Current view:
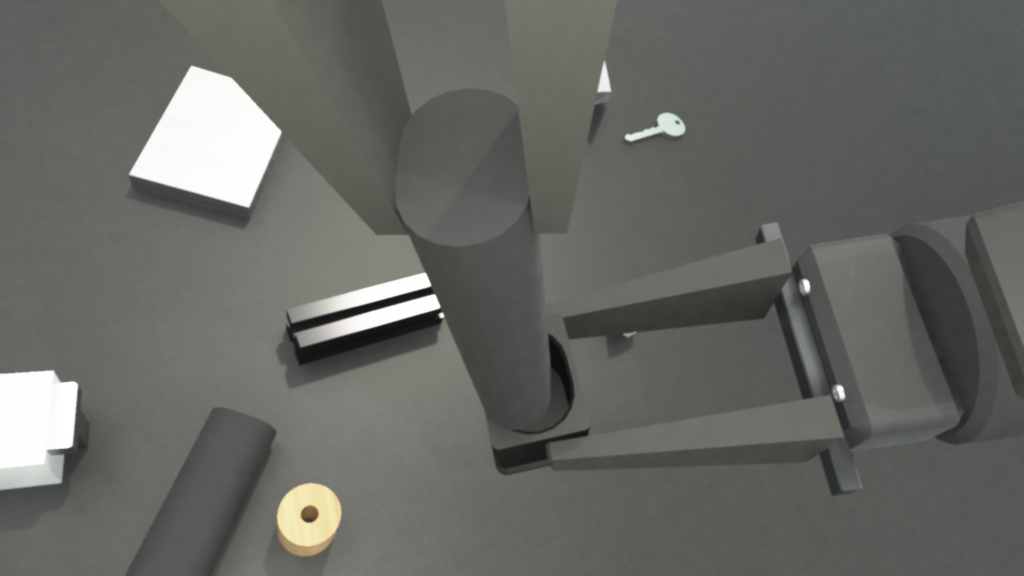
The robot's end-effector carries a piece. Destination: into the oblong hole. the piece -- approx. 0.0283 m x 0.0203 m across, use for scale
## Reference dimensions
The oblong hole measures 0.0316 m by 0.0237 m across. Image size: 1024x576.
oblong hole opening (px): (528, 378)
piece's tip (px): (516, 382)
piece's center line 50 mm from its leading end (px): (501, 320)
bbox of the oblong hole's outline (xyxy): [486, 330, 570, 430]
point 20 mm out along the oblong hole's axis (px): (525, 357)
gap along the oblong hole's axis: 1.9 mm
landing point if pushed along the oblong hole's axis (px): (516, 384)
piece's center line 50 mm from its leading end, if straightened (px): (503, 319)
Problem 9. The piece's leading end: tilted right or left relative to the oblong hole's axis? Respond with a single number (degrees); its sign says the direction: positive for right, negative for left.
1
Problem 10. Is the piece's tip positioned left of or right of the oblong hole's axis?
left
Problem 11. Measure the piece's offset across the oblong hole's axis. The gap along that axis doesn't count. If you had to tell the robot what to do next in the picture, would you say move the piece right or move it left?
I'd say move it right.
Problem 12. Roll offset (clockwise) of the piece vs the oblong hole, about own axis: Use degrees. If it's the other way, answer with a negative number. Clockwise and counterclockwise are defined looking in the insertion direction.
14
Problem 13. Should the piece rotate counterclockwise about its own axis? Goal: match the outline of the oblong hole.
yes
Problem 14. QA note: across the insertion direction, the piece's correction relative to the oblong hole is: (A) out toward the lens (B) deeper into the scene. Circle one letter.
B
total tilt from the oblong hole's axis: 1°
